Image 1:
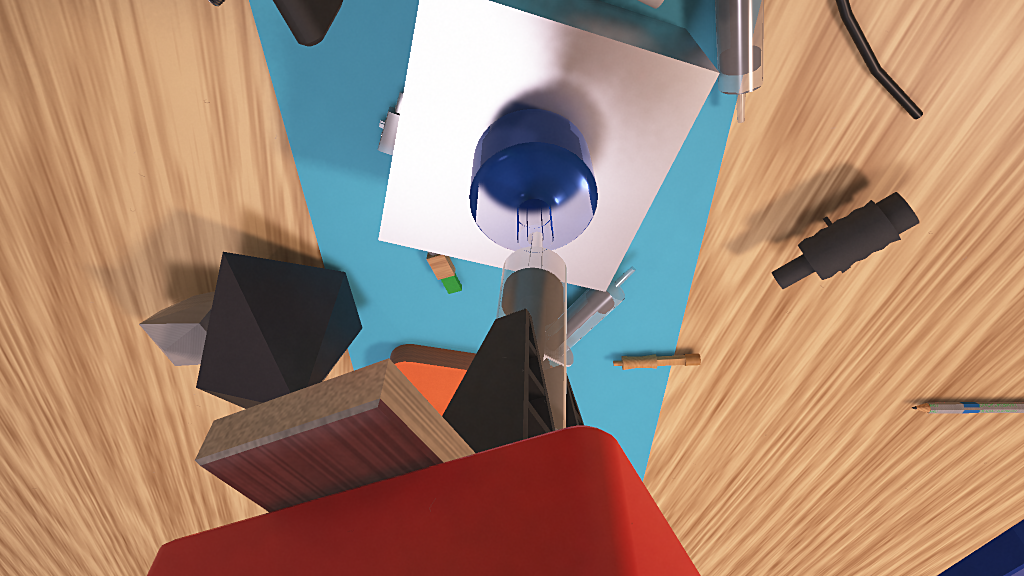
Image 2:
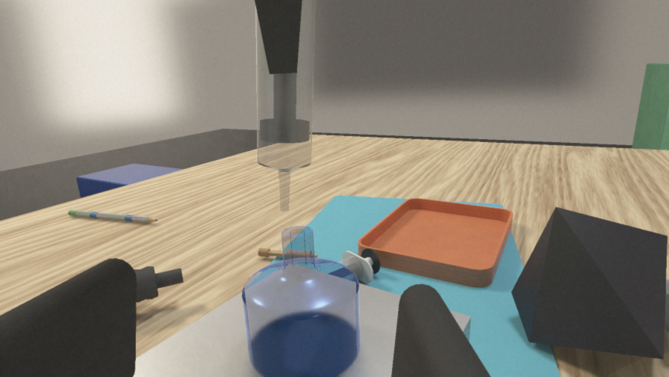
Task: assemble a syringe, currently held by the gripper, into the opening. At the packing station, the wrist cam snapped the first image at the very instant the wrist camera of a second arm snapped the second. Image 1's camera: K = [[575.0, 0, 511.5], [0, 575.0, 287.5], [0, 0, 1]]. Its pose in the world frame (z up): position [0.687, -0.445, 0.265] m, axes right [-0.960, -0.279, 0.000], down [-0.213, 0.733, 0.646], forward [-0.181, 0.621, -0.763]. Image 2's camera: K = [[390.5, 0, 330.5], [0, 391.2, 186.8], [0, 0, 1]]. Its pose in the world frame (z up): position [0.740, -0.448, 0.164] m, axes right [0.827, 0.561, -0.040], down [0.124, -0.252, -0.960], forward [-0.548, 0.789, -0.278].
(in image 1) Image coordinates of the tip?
(537, 235)

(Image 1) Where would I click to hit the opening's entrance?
(535, 238)

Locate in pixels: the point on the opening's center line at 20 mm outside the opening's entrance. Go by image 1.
(537, 276)

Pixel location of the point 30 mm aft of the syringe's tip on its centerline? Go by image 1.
(532, 301)

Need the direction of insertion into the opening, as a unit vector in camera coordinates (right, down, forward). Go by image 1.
[0.00, -0.65, 0.76]

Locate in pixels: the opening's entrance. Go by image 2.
(297, 231)

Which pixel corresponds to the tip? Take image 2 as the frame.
(284, 210)

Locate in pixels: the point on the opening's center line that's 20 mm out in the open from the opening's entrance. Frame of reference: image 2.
(293, 182)

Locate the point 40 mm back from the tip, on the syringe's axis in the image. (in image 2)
(285, 96)

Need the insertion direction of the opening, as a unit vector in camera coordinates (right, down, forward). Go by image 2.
[0.04, 0.96, 0.28]

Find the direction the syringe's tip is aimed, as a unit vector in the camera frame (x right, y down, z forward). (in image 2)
[-0.04, 0.96, 0.28]

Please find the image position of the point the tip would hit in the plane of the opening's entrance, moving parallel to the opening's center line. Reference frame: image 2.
(286, 241)

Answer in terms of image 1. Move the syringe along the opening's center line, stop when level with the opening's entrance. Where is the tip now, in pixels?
(536, 214)

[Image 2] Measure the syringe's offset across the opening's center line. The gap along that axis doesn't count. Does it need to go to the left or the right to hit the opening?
right

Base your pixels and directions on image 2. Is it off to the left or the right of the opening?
left

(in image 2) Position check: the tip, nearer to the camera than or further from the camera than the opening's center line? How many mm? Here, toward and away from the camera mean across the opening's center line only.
nearer, 9.0 mm

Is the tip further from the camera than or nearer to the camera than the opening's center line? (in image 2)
nearer

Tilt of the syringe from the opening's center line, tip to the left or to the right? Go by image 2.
left

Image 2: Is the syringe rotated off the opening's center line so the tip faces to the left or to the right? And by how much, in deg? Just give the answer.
left, 5°

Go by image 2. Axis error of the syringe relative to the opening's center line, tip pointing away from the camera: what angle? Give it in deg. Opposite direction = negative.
1

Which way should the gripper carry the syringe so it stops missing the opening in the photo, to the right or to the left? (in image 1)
It should carry it to the left.

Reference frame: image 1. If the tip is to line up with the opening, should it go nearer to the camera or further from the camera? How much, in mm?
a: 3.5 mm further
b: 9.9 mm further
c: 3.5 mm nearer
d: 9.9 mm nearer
b
